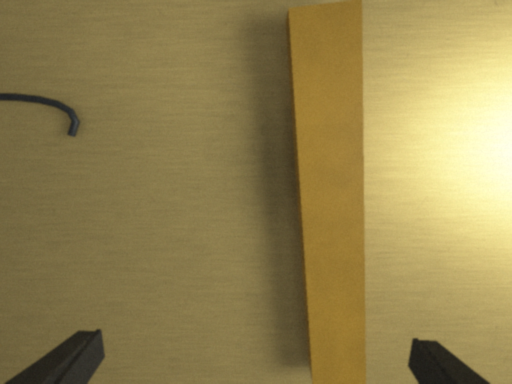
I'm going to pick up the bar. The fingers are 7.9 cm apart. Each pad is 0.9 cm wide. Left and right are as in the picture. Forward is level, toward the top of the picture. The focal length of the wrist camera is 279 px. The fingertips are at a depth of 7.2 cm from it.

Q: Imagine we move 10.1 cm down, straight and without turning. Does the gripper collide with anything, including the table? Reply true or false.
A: false

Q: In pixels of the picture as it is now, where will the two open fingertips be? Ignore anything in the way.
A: (194, 217) and (323, 220)
